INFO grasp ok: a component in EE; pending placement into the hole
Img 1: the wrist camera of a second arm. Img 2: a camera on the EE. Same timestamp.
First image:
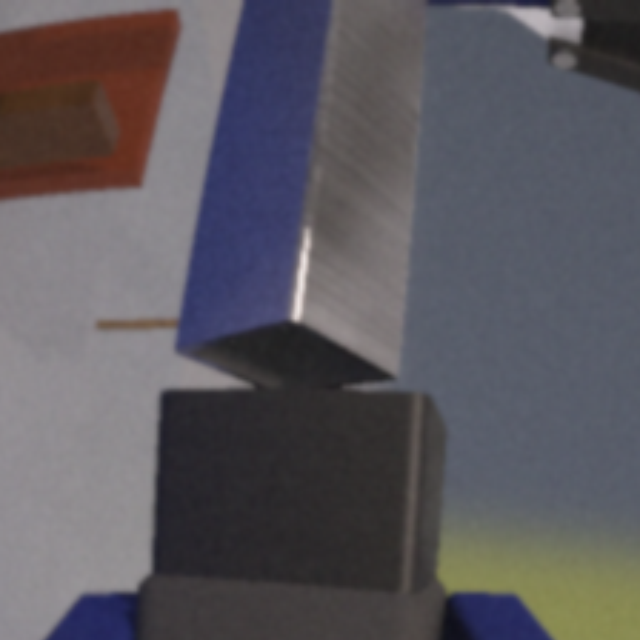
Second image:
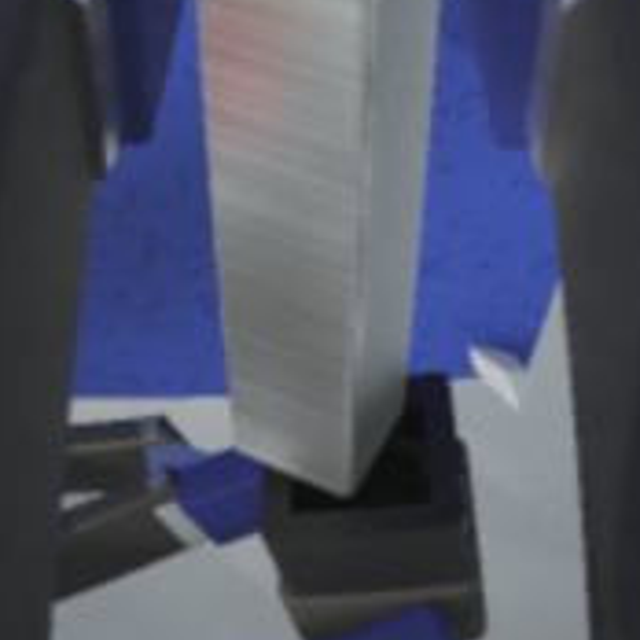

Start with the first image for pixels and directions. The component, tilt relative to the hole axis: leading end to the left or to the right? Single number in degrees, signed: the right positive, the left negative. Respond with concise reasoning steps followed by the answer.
Leading end at x=286, y=363
50 mm back along its center line: x=327, y=58
If it were straight, that would be at x=308, y=24
The difference has a component of 21.0 px to the right
At about 7.35 px/mm, that's 21.0 / 7.35 = 2.9 mm
Its tail end leans asin(2.9 / 50) = 3° that way, so its leading end points to the left
=> -3
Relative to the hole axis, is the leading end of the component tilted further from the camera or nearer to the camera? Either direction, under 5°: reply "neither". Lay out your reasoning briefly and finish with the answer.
Leading end at x=286, y=363
50 mm back along its center line: x=327, y=58
If it were straight, that would be at x=308, y=24
The difference has a component of 28.9 px further from the camera
At about 3.77 px/mm, that's 28.9 / 3.77 = 7.7 mm
Its tail end leans asin(7.7 / 50) = 9° that way, so its leading end points nearer to the camera
=> nearer
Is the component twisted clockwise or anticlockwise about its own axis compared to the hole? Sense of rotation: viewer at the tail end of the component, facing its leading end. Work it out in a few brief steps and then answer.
Across its leading end, its midline runs from x=227, y=375 to x=353, y=350
Matched to the hole, that would run from x=207, y=362 to x=368, y=365
So it's rolled about 27° clockwise
=> clockwise
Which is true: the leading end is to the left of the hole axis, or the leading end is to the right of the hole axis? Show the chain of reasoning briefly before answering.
Leading end at x=286, y=363, hole at x=317, y=408
Gap along the axis ≈ 4.8 mm
Pushed straight in, it lands at x=283, y=401
Its miss has a component of 33.9 px to the left
Scale that way ≈ 8.23 px/mm
Offset = 33.9 / 8.23 = 4.1 mm
=> left
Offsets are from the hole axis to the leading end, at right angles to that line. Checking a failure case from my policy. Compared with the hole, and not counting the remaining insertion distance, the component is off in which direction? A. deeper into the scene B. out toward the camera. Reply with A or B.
B
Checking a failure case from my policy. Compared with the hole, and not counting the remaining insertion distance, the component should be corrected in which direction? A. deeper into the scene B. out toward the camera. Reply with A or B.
A
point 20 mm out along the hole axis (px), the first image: x=325, y=259
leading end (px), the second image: x=320, y=426
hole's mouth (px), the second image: x=359, y=453
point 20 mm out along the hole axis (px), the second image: x=340, y=381
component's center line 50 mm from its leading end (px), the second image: x=321, y=201
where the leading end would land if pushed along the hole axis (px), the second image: x=325, y=442
